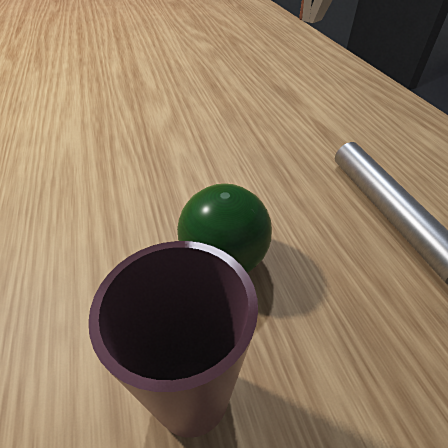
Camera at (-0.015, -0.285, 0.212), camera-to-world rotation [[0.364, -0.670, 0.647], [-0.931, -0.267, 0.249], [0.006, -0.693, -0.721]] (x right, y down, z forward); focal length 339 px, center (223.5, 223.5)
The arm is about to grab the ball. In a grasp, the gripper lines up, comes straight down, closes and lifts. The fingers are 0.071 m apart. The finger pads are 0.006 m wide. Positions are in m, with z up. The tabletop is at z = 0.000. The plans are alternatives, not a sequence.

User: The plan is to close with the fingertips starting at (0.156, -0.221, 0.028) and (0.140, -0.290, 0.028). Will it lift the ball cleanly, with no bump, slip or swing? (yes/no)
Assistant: no

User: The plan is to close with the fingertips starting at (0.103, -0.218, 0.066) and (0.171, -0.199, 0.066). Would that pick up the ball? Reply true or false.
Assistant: false
